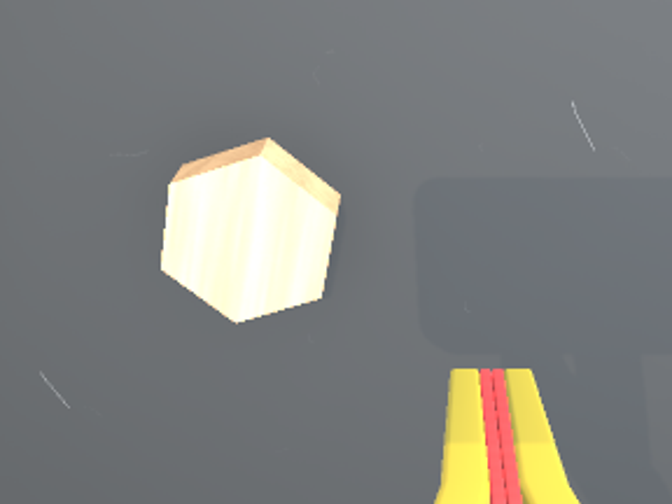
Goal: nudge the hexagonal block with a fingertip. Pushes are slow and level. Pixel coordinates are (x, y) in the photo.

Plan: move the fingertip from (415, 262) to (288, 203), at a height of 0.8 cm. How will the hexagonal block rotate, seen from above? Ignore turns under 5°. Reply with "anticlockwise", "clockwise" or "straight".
anticlockwise
